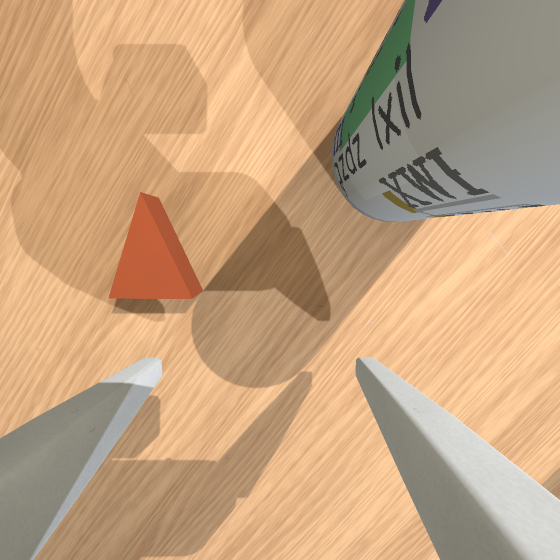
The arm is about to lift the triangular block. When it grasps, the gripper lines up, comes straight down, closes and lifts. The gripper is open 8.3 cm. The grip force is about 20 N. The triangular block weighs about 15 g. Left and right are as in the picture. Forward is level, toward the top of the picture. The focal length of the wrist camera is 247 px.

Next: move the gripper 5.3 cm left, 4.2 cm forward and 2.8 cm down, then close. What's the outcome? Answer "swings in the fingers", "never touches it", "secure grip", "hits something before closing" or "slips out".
secure grip

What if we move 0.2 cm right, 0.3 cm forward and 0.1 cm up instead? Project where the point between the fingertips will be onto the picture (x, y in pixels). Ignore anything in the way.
[263, 360]
